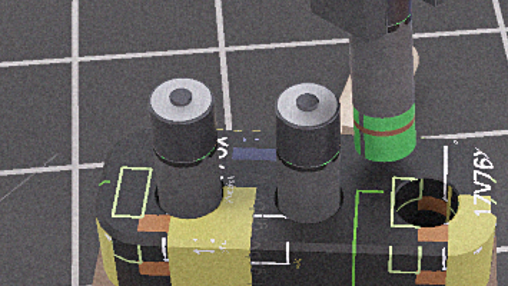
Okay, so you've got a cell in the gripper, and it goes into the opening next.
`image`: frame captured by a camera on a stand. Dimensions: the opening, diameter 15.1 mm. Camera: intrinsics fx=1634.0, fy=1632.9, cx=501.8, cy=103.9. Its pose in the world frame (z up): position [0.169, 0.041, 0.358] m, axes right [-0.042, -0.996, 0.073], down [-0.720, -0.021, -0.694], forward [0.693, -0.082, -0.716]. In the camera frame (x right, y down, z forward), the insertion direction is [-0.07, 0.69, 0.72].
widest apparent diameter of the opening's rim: 65 px
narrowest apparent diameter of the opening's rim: 49 px
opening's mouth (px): [426, 201]

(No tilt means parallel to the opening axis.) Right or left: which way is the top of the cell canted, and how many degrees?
Left, 4 degrees

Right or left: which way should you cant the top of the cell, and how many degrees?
Right, 4 degrees

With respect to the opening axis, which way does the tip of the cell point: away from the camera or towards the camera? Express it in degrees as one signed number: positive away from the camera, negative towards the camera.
-10
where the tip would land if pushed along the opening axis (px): [384, 162]

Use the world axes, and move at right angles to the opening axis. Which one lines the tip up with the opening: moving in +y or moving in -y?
-y
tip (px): [385, 144]
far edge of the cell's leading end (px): [386, 126]
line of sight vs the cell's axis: 53°

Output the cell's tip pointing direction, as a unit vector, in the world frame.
[-0.18, -0.06, -0.98]

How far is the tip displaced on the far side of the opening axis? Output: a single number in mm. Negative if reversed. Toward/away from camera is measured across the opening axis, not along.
11.5

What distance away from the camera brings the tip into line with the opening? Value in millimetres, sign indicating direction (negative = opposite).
-11.5

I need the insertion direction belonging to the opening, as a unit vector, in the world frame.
[0.00, 0.00, -1.00]
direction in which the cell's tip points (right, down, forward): [-0.01, 0.81, 0.58]

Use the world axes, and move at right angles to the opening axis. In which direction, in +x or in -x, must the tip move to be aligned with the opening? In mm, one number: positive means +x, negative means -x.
-11.9

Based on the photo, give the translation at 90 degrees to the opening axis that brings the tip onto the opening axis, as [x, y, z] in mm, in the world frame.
[-11.9, -9.9, 0.0]
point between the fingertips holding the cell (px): [382, 4]
